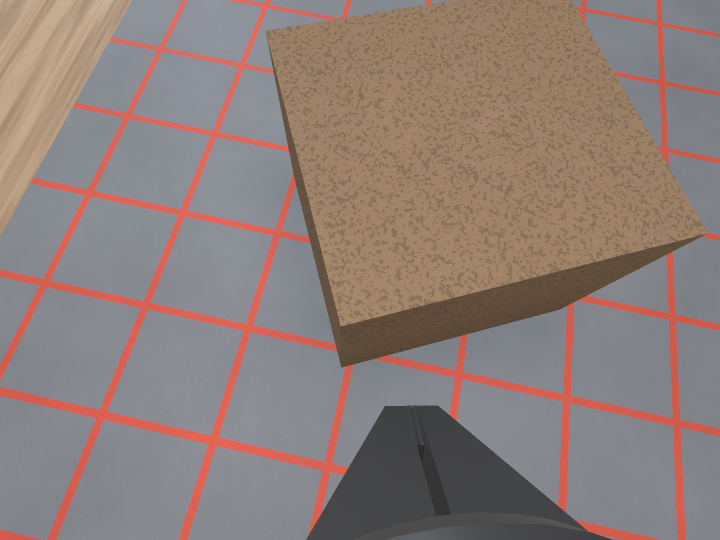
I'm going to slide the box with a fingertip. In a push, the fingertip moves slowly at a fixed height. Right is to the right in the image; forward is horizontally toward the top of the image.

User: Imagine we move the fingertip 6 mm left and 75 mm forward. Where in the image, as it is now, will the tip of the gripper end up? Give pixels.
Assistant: (385, 192)

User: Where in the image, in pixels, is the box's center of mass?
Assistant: (439, 195)

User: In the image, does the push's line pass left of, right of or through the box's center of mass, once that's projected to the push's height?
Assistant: Left of it

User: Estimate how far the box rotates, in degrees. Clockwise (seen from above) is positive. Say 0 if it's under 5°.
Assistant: 24

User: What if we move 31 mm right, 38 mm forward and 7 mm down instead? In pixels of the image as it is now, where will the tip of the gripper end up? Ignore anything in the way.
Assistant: (491, 297)

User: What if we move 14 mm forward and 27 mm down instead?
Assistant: (397, 376)

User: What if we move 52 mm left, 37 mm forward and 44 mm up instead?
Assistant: (202, 234)

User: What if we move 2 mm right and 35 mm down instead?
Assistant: (402, 416)

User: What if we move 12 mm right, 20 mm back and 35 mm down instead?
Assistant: (430, 474)

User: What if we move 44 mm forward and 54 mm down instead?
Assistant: (388, 312)
